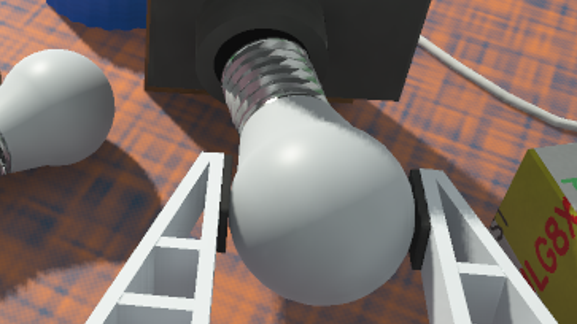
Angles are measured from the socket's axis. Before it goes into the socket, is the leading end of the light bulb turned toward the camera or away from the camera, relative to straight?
away

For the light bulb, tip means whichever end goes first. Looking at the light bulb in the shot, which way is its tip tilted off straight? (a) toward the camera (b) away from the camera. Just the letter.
b

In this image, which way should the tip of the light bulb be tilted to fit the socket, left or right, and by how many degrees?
Right, 12.3 degrees
